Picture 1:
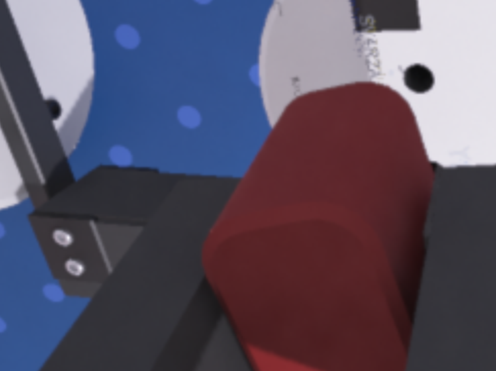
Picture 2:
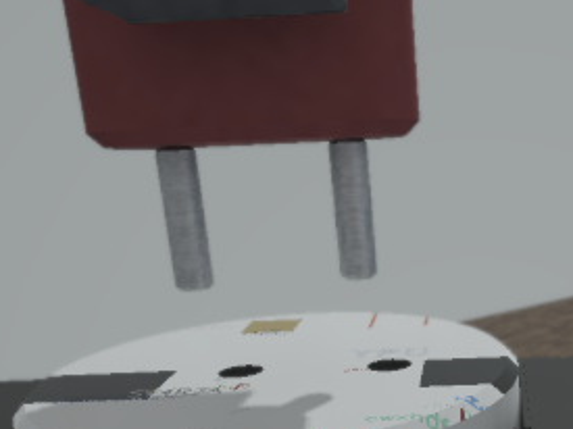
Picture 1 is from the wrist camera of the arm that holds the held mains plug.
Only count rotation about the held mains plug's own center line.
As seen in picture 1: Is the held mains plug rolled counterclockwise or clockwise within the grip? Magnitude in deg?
Counterclockwise, 9.2°
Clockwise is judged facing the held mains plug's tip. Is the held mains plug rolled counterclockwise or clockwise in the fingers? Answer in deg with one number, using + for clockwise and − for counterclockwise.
+9.2
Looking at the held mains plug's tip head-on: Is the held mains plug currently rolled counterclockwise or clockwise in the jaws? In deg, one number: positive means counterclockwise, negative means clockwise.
-9.2
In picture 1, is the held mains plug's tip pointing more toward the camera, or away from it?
Away
